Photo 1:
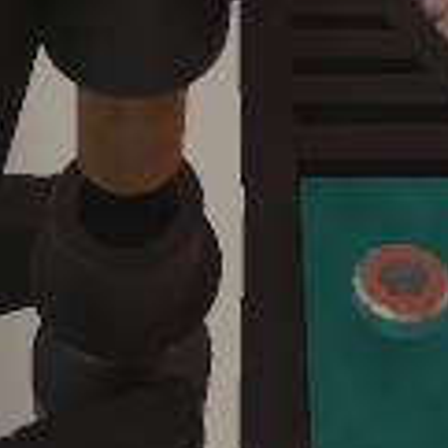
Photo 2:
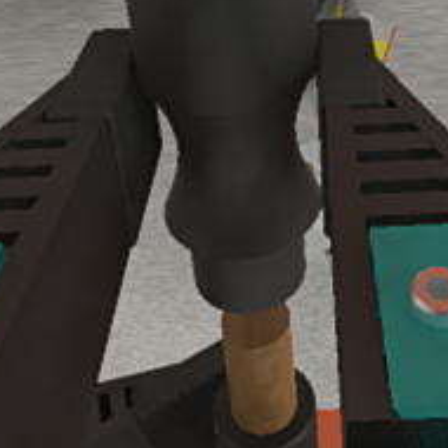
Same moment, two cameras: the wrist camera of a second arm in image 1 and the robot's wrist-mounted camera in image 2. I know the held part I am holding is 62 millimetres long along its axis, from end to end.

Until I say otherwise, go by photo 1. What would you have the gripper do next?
It's lined up and straight, so slide it straight on.
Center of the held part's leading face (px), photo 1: (128, 201)
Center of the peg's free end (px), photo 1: (130, 147)
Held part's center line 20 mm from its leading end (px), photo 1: (124, 289)
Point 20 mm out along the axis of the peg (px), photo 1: (126, 245)
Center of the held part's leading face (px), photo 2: (250, 270)
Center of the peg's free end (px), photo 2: (255, 318)
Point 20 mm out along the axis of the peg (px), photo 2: (245, 223)
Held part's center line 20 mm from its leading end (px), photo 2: (240, 167)
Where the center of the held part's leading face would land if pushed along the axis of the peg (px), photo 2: (255, 318)
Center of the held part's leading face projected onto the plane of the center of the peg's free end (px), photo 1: (130, 147)
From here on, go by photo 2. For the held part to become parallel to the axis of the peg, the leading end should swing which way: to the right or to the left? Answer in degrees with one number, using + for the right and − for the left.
0
